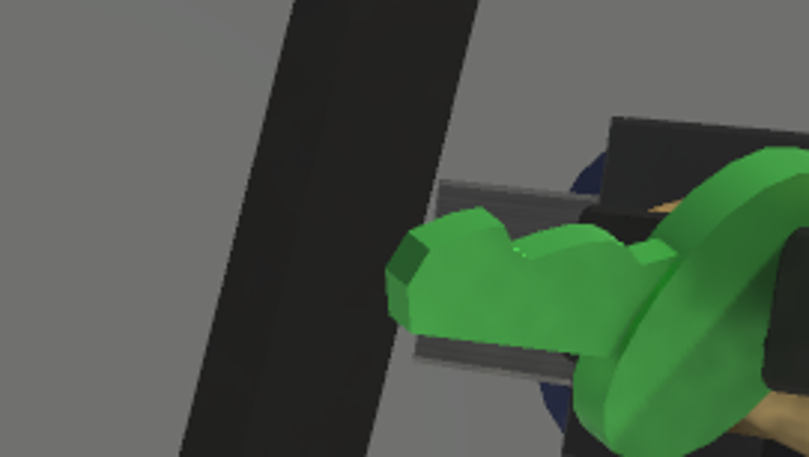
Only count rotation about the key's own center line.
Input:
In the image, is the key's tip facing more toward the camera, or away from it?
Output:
toward
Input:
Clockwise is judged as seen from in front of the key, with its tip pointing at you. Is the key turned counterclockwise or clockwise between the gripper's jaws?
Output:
clockwise
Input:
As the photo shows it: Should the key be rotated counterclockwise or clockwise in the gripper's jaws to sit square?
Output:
counterclockwise
